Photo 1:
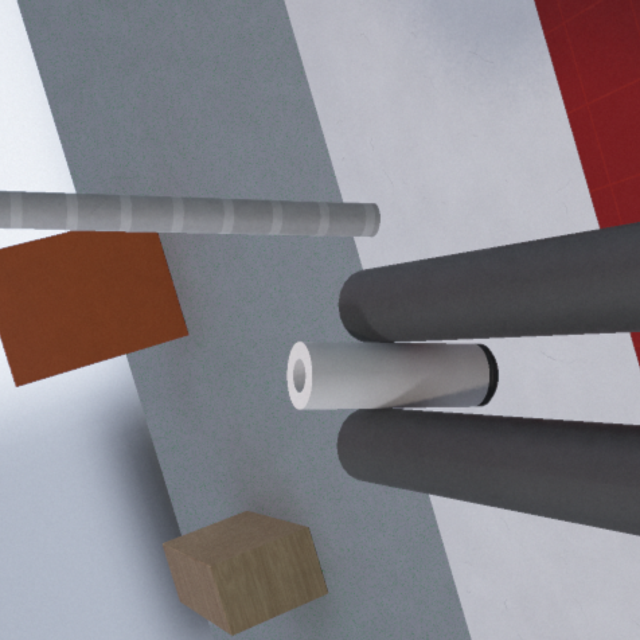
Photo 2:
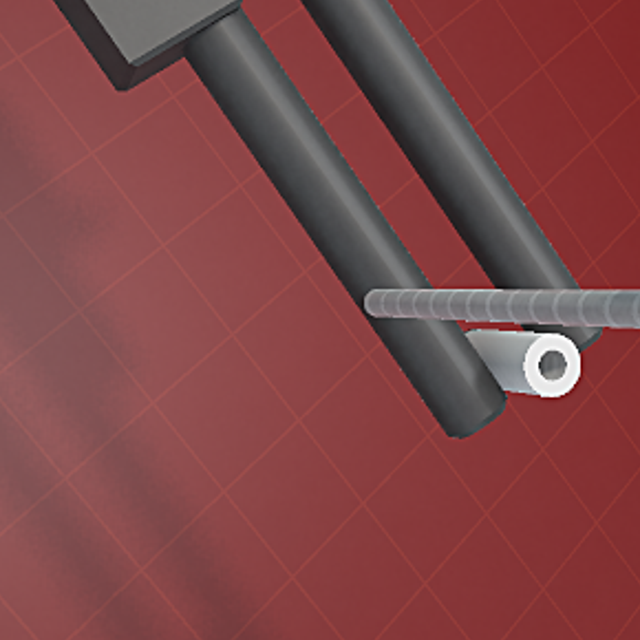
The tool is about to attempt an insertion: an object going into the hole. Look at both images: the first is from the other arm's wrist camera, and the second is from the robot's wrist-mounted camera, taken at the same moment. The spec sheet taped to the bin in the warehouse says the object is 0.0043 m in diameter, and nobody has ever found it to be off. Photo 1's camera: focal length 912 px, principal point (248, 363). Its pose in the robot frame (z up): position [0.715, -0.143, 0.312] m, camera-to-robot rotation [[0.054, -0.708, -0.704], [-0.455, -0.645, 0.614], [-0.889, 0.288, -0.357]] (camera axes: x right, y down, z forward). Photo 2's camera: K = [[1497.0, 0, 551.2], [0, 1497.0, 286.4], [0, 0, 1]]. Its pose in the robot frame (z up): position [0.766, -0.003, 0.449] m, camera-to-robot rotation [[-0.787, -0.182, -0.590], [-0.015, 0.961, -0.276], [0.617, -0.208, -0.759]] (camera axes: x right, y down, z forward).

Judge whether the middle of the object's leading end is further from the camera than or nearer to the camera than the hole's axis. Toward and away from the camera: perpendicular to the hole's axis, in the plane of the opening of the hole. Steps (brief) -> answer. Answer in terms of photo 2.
Photo 2: tip at (376, 302), hole at (552, 365)
Photo 1: tip at (373, 220), hole at (299, 375)
Let g be the gap along the axis, d the offset away from photo 2's camera, and s the offset downward in photo 2
s ≈ -8.1 mm
In photo 2 it looks -29.0 mm out along the axis: 0.45 g + 0.89 d + 0.03 s = -29.0
In photo 1 it looks -9.6 mm out along the axis: 0.93 g + 0.23 d + 0.29 s = -9.6
Solving: g = 0.2 mm, d = -32.4 mm
=> Nearer
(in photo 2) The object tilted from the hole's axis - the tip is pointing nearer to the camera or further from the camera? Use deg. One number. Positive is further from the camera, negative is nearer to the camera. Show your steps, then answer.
Tip at (376, 302)
50 mm back along its center line: (519, 306)
If it were straight, that would be at (509, 306)
The difference has a component of 9.6 px further from the camera
At about 6.95 px/mm, that's 9.6 / 6.95 = 1.4 mm
Its rear end leans asin(1.4 / 50) = 2° that way, so its tip points nearer to the camera
=> -2
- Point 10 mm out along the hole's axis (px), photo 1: (238, 375)
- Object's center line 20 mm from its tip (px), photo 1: (224, 215)
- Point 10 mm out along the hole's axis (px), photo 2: (580, 368)
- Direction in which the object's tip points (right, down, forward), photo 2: [-0.47, 0.00, 0.88]
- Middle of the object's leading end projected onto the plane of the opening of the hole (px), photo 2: (376, 302)
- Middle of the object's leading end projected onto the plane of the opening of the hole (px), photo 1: (374, 220)
